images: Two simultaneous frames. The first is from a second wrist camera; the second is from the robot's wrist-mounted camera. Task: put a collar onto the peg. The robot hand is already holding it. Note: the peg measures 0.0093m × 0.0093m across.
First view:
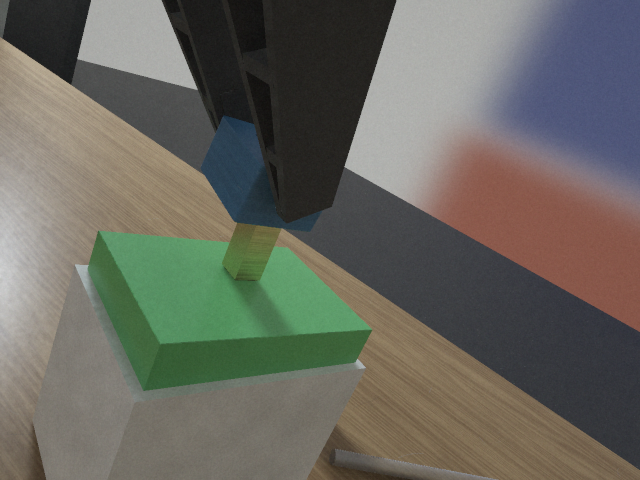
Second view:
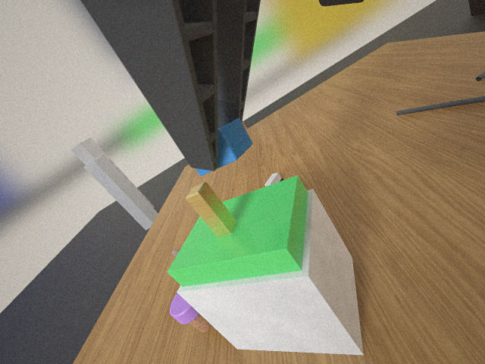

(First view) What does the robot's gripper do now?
Swing the collar's top 5.4° left and 7.2° farther from the camera, pivoting on its lower end. Shift the collar 4 mm right and 21 mm farther from the camera. Then guide it straight on.

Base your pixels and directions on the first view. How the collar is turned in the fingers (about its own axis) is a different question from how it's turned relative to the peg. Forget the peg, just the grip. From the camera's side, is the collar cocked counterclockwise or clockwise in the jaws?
counterclockwise

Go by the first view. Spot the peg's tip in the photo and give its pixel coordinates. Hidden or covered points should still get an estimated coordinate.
(273, 191)

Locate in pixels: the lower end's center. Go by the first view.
(255, 200)

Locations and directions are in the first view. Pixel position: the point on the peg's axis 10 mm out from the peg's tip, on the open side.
(285, 160)

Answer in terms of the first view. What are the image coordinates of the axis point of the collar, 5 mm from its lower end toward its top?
(263, 184)

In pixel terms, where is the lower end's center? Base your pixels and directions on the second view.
(227, 159)

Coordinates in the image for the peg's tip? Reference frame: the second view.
(195, 189)

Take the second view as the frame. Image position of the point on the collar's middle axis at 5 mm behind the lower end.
(222, 150)

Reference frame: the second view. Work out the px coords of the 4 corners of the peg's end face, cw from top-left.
(193, 187), (204, 182), (197, 191), (186, 196)

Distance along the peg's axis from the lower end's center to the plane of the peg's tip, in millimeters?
2 mm

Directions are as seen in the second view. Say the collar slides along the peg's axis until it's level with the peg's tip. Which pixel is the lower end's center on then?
(229, 162)

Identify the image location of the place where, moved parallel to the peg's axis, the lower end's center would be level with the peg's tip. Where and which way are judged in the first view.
(252, 207)

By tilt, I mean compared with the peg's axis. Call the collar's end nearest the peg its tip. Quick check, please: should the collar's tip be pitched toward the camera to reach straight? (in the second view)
No

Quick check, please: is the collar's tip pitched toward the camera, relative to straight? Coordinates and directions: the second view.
Yes
